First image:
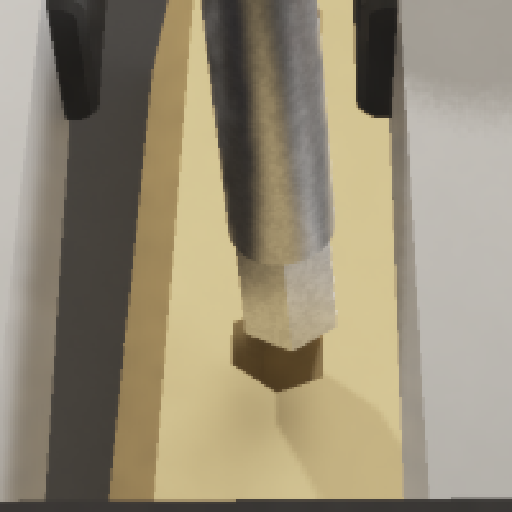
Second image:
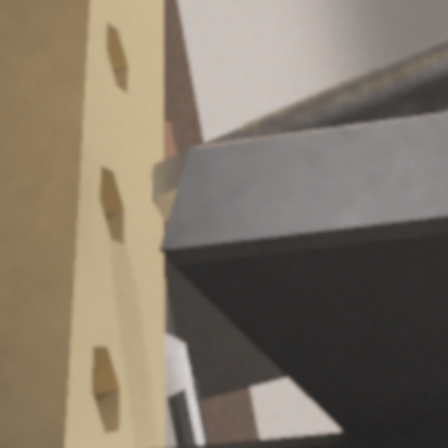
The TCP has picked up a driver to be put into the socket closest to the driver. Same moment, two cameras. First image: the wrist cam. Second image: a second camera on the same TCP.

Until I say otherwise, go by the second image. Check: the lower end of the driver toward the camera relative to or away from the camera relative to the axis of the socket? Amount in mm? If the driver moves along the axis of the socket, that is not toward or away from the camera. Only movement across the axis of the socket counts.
toward, 0.7 mm
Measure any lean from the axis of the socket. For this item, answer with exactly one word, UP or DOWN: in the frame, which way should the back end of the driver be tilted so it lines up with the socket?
DOWN
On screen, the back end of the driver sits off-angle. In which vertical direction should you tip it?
Down
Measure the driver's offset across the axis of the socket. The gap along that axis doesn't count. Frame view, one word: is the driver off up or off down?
down
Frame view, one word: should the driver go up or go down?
up
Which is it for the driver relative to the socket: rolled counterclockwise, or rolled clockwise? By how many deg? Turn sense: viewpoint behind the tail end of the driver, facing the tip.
counterclockwise, 3°
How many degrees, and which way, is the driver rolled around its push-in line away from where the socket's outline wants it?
3° counterclockwise.
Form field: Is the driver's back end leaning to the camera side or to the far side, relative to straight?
The back end leans 12° to the camera side.
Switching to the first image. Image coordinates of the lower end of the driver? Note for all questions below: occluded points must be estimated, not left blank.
(290, 314)
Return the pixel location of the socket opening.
(277, 349)
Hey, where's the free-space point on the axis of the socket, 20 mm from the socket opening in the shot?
(329, 173)
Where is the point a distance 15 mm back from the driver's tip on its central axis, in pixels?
(276, 176)
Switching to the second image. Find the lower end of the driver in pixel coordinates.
(169, 200)
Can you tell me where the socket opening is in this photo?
(112, 204)
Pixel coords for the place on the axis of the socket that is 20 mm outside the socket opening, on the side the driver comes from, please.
(314, 158)
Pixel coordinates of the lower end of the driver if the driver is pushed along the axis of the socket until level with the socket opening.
(112, 213)
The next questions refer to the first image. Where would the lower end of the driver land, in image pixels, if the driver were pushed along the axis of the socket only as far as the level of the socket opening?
(277, 360)
